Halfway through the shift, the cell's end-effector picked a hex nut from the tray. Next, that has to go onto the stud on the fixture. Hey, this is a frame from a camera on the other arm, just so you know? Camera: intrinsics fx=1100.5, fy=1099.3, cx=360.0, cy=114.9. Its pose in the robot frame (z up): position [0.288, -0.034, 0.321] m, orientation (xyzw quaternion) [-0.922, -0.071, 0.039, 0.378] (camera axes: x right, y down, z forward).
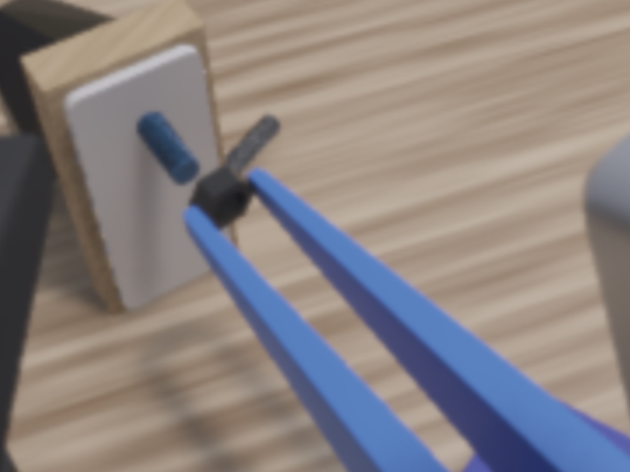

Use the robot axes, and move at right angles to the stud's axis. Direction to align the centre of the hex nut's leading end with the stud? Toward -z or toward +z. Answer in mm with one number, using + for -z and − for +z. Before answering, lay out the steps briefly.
Move to the right ≈ -2.1 mm, along [0.70, 0.65, 0.30]
Move away from the viewer ≈ 2.3 mm, along [0.22, 0.20, -0.95]
z: -2.1 × 0.3 + 2.3 × -0.95 = -2.8 mm
So: 2.8

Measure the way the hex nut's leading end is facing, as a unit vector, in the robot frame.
[-0.74, 0.67, 0.04]

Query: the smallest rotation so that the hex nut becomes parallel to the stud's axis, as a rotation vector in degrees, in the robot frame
[-2, -2, -5]

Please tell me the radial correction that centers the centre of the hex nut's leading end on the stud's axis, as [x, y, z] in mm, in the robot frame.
[-1.0, -0.9, -2.8]
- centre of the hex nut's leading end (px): (213, 188)
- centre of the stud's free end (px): (186, 173)
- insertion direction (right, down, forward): [-0.55, -0.59, 0.59]
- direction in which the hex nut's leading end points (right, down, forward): [-0.63, -0.58, 0.53]
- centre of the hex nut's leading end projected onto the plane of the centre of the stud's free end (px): (191, 159)
